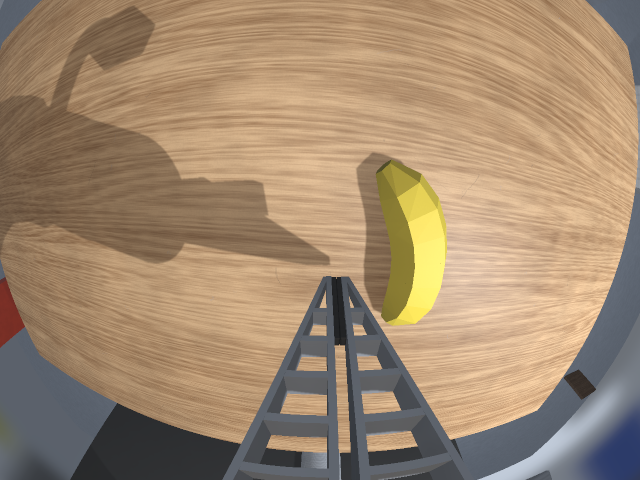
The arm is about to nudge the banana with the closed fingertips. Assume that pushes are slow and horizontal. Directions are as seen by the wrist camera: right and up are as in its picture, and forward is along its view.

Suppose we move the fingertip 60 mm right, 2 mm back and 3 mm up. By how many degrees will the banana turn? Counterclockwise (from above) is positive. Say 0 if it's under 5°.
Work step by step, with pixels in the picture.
The push goes from [335, 280] to [447, 271].
In the picture, it goes mostly right.
The center of mass is at [413, 254].
The push's line passes below the center of mass.
Pushing right, below the center of mass, turns it counterclockwise.
Answer: 54

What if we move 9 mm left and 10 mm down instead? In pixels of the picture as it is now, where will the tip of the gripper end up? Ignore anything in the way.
[317, 300]
